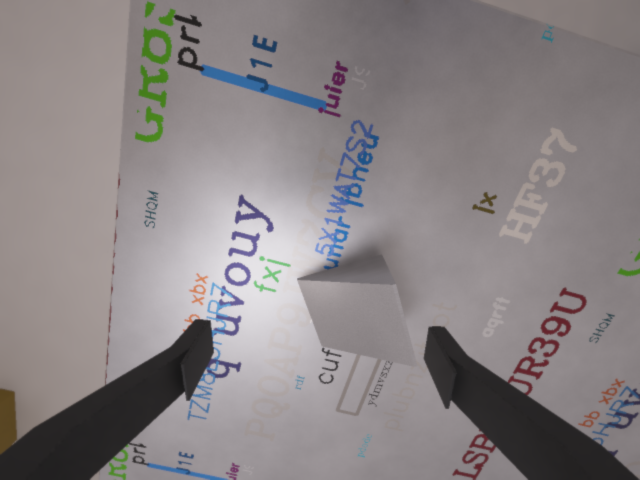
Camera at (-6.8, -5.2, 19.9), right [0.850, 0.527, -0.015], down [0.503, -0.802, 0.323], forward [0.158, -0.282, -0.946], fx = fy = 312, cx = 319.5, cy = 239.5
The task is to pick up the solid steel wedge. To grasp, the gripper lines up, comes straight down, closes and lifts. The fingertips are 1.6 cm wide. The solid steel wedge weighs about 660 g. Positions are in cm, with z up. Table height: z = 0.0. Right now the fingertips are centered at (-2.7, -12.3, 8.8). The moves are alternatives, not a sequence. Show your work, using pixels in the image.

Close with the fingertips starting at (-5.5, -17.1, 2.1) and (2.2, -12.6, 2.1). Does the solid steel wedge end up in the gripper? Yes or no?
Open fingertips: (245, 308) and (381, 312)
Their height above the table: 2.1 cm
Way in: a finger hits the solid steel wedge at (401, 322).
Answer: No

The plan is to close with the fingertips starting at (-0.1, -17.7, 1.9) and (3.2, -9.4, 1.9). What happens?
Open fingertips: (311, 349) and (423, 280)
Their height above the table: 1.9 cm
Way in: clear.
The fingers overlap it by 2.5 cm from their tips.
They meet a corner or a slope.
That's too steep for friction to hold.
Answer: It slips out of the fingers as they lift.

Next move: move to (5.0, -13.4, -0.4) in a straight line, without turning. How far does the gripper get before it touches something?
Path of the gripper's tip: (319, 339) to (400, 319)
Height above the table: 8.8 cm to -0.4 cm
After 9.8 cm, a finger hits the solid steel wedge at (326, 309).
Answer: About 9.8 cm
